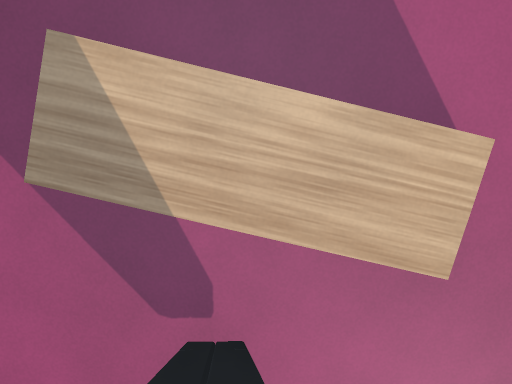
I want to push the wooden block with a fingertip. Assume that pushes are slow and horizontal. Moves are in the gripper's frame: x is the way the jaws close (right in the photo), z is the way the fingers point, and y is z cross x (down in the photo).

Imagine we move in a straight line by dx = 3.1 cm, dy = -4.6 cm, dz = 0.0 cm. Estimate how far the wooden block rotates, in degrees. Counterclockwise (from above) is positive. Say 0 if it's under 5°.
27

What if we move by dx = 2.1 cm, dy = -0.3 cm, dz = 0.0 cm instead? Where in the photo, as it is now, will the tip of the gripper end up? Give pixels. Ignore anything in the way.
(302, 341)
